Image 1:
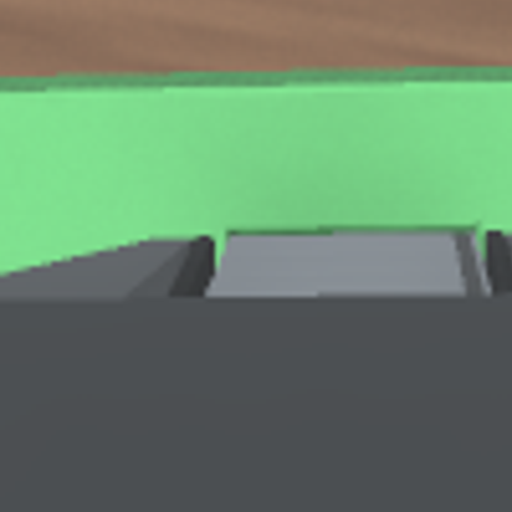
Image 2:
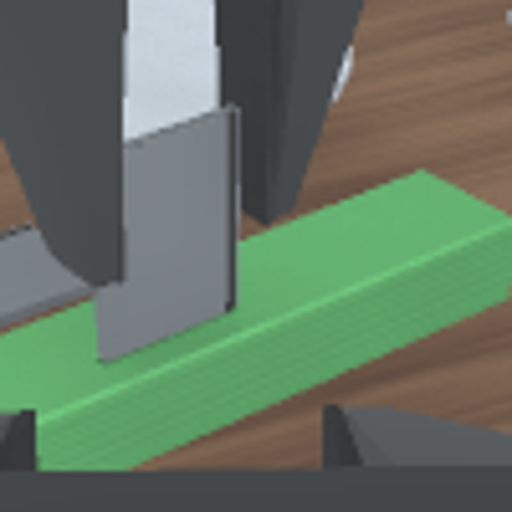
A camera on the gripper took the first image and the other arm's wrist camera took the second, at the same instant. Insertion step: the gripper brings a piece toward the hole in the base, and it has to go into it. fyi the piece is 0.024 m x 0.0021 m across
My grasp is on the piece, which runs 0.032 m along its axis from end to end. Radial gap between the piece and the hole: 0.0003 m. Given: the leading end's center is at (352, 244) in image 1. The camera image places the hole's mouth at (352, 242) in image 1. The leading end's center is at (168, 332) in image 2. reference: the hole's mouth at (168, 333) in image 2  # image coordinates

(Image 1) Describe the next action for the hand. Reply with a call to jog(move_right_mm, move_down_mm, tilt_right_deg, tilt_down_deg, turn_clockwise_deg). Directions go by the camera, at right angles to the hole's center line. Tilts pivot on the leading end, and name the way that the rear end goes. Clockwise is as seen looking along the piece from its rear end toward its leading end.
jog(0.0, -0.1, 0, 0, 0)
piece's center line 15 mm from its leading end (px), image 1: (349, 278)
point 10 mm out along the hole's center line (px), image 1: (350, 263)
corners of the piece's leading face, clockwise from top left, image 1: (230, 235), (475, 231), (474, 252), (231, 256)
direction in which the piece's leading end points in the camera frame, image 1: [0.06, -0.28, 0.96]
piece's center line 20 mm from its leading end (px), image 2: (167, 210)
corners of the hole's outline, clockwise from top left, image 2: (94, 357), (228, 302), (239, 309), (104, 365)
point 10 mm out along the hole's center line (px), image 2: (167, 273)
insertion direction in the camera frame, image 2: [0.04, 0.77, 0.64]
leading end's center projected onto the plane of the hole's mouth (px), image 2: (168, 333)
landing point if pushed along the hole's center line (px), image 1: (352, 243)
